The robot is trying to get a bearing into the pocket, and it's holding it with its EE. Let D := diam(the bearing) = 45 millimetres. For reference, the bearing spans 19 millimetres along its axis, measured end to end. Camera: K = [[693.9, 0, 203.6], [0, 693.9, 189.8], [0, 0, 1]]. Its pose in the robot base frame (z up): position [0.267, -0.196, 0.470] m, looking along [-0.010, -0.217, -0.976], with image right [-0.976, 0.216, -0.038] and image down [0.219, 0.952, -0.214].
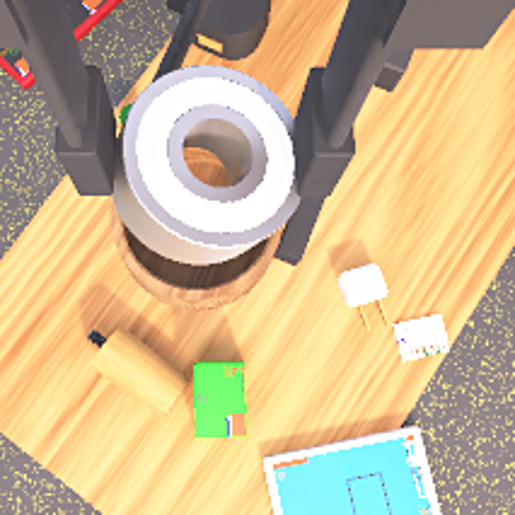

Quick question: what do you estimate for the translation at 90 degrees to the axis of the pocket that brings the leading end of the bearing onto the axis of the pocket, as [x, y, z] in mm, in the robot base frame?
[0.0, 0.1, 0.0]

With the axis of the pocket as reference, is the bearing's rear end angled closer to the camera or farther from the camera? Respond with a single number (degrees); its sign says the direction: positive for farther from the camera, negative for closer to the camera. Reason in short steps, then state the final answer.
Leading end at [196, 178]
10 mm back along its center line: [206, 165]
If it were straight, that would be at [195, 164]
The difference has a component of 0.6 px closer to the camera
At about 3.86 px/mm, that's 0.6 / 3.86 = 0.2 mm
Its rear end leans asin(0.2 / 10) = 1° that way, so its leading end points farther from the camera
Answer: -1

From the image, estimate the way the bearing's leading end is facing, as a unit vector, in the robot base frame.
[0.33, 0.02, -0.95]

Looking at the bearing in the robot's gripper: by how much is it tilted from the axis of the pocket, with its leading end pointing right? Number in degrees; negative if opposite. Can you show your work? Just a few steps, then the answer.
Leading end at [196, 178]
10 mm back along its center line: [206, 165]
If it were straight, that would be at [195, 164]
The difference has a component of 11.4 px right
At about 4.11 px/mm, that's 11.4 / 4.11 = 2.8 mm
Its rear end leans asin(2.8 / 10) = 16° that way, so its leading end points left
Answer: -16

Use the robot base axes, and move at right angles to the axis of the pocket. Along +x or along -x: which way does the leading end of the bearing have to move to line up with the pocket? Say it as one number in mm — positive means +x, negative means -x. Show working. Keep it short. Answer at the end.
Move right ≈ 0.0 mm, along [-0.98, 0.18, -0.04]
Move farther from the camera ≈ -0.1 mm, along [-0.18, -0.98, -0.10]
x: 0.0 × -0.98 + -0.1 × -0.18 = 0.0 mm
Answer: 0.0

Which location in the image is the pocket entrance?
[197, 211]

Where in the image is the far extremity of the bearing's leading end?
[193, 98]

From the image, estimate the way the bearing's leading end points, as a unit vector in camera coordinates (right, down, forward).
[-0.28, 0.29, 0.92]

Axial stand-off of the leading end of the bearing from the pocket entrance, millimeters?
Can't tell exactly at this size: probably 16 to 38 mm. A closer look would help.

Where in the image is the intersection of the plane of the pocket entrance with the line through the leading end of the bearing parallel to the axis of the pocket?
[197, 211]
